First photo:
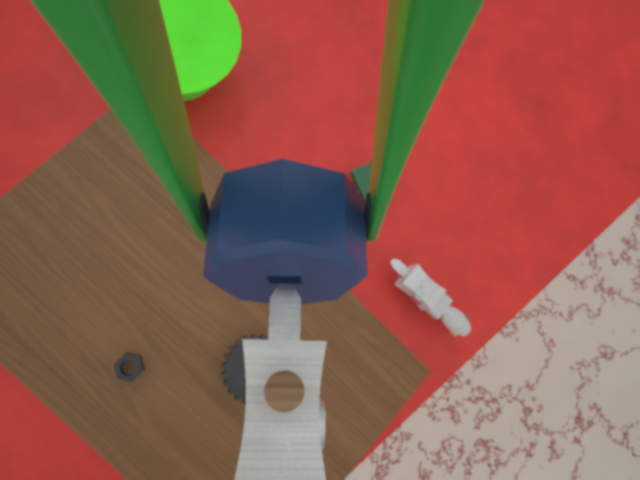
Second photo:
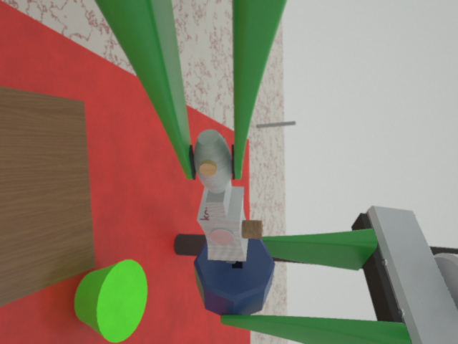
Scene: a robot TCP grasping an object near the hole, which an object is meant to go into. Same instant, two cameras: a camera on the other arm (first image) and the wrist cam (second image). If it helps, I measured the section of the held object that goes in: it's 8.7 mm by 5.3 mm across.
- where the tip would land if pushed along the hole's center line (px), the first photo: (285, 283)
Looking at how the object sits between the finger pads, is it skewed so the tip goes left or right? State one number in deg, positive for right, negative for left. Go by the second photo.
6
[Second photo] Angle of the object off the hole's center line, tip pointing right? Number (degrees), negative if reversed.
7
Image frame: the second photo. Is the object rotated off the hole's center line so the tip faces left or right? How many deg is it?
right, 7°
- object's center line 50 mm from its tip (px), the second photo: (221, 203)
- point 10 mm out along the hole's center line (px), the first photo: (283, 314)
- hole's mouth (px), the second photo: (237, 260)
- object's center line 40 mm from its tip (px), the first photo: (280, 432)
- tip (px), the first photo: (285, 284)
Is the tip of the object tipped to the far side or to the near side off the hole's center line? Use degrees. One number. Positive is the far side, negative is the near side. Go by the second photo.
0
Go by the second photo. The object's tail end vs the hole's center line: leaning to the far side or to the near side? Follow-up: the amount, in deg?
0°
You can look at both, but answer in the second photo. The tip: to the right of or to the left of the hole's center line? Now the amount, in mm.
left, 3 mm
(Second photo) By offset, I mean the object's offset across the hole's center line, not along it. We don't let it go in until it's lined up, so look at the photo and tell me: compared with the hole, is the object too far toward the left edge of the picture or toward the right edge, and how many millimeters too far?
Toward the left edge, 3 mm
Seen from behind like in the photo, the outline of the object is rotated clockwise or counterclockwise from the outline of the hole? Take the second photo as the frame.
clockwise
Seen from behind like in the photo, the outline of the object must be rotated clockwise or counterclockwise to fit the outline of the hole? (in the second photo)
counterclockwise
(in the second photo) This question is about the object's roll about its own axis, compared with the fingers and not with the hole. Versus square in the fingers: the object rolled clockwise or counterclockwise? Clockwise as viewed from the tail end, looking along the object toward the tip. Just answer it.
clockwise
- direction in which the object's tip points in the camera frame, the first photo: [0.01, -0.95, 0.33]
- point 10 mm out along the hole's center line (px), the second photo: (237, 251)
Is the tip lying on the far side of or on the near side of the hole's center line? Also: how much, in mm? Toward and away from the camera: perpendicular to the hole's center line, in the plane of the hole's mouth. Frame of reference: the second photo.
0 mm
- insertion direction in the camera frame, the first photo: [0.00, -0.90, 0.44]
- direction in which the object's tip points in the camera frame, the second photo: [0.12, 0.72, 0.68]
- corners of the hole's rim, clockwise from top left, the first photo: (267, 276), (300, 276), (301, 284), (269, 284)
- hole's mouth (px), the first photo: (284, 280)
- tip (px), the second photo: (232, 260)
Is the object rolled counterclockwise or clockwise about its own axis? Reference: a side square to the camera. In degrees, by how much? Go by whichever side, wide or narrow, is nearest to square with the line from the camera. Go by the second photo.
clockwise, 16°
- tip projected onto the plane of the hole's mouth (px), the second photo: (232, 260)
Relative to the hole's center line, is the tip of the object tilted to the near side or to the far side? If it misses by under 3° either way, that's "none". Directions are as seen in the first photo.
near side
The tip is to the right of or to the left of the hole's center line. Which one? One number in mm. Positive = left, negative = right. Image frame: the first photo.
0
